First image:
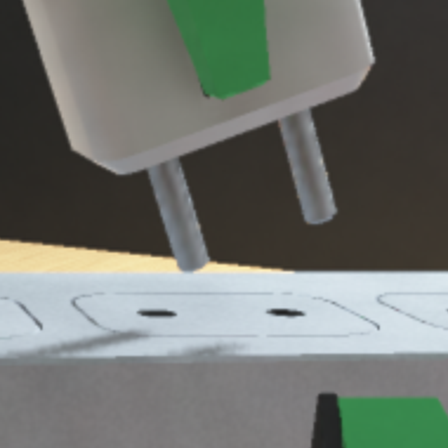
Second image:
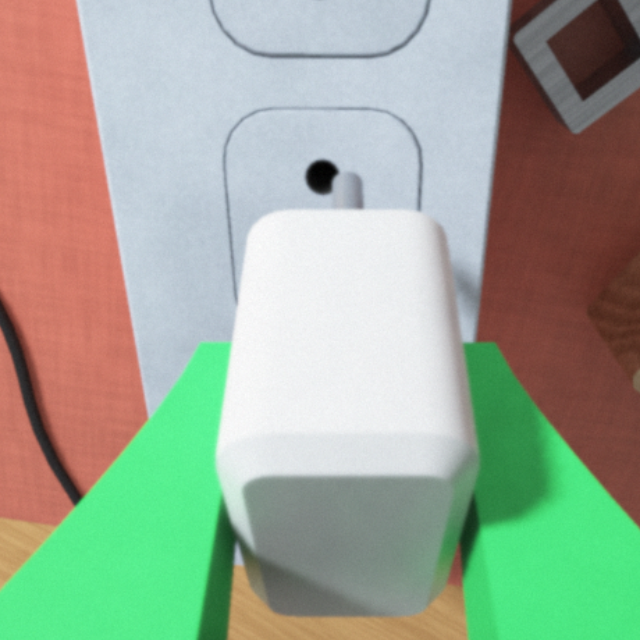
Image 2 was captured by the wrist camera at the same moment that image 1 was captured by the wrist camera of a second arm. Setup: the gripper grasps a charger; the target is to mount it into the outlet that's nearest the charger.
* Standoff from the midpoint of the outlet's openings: 10.5 mm
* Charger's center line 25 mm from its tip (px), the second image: x=347, y=358
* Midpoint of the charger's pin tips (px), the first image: x=258, y=243

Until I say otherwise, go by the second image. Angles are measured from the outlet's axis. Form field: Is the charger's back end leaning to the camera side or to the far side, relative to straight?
The back end leans 20.4° to the far side.

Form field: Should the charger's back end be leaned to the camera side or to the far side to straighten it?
The back end should be leaned 20.4° to the camera side.
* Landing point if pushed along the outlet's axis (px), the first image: x=253, y=319

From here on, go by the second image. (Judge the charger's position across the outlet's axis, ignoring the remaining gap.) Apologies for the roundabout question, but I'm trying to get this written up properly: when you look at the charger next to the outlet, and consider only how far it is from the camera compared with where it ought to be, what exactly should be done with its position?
Move it farther from the camera

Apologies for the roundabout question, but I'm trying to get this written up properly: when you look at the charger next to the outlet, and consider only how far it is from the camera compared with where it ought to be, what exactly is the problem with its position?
It's too close to the camera
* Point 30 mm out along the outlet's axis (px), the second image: x=309, y=305
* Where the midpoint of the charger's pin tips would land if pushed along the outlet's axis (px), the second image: x=349, y=215
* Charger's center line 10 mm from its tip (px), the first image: x=238, y=173
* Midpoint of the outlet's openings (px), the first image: x=221, y=313
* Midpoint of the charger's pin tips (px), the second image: x=347, y=235
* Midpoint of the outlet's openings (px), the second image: x=323, y=234
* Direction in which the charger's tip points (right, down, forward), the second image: [0.00, -0.77, 0.64]

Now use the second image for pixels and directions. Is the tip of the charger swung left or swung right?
It's swung left.

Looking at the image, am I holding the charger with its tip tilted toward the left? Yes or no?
Yes
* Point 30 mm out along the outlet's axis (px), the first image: x=234, y=93
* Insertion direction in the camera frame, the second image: [0.03, -0.49, 0.87]
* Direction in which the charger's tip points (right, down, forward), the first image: [0.30, 0.87, 0.39]

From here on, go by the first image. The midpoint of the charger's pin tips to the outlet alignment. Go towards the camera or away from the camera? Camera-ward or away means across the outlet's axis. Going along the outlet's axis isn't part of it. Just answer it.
Away

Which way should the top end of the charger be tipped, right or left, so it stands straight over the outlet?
It should be tipped right.

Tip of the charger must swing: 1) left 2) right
1
